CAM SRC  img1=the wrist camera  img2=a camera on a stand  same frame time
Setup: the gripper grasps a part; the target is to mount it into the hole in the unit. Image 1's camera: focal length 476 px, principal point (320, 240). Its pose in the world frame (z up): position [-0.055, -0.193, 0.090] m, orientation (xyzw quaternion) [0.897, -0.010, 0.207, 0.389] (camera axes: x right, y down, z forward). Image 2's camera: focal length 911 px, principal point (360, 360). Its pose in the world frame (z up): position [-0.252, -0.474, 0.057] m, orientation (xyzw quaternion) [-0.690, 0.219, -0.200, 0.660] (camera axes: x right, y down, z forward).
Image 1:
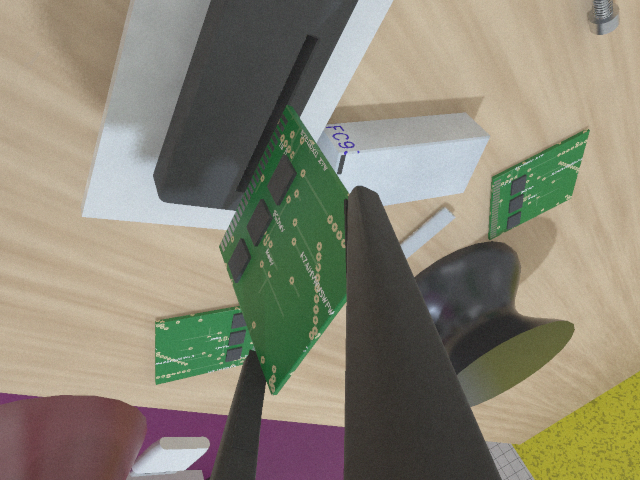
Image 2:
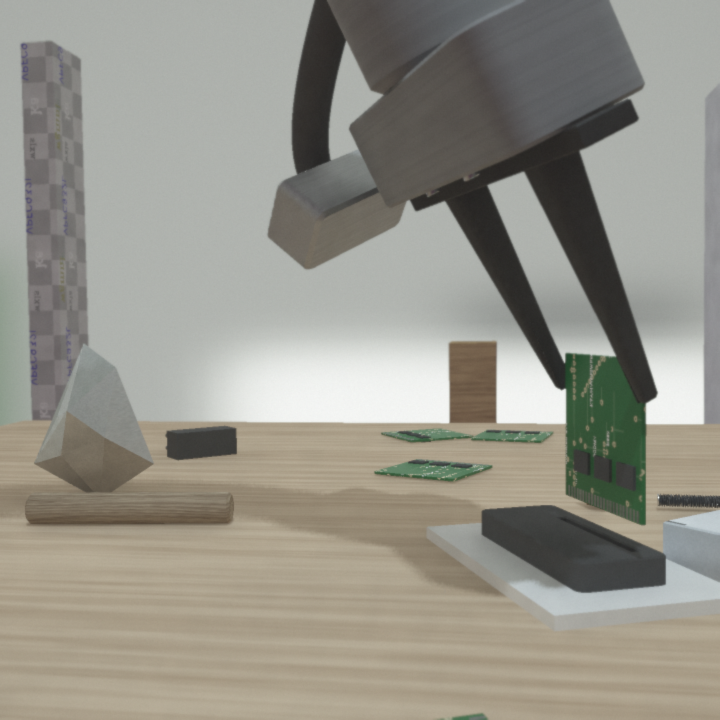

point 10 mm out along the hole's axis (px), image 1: (285, 143)
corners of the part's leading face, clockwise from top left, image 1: (285, 106), (291, 107), (224, 245), (219, 245)
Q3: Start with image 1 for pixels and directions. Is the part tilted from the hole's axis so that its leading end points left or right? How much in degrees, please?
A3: 0 degrees
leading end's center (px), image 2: (602, 508)
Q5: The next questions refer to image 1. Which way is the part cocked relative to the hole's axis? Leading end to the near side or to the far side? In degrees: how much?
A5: 0 degrees
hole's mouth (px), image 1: (273, 123)
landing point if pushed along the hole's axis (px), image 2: (602, 543)
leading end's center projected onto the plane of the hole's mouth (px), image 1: (240, 158)
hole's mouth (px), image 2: (596, 532)
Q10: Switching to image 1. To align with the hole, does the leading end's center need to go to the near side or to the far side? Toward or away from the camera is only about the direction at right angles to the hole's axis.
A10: near side
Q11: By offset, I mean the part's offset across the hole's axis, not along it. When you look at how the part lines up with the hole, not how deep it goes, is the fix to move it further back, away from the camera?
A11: No
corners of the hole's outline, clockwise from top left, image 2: (557, 517), (565, 516), (640, 550), (631, 551)
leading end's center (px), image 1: (251, 182)
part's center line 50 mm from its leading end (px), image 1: (321, 332)
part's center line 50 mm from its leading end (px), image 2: (602, 355)
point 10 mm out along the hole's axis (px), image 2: (596, 503)
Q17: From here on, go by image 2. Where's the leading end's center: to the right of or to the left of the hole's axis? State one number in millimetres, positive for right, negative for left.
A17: 2.1
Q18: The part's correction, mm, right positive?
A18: -2.1 mm
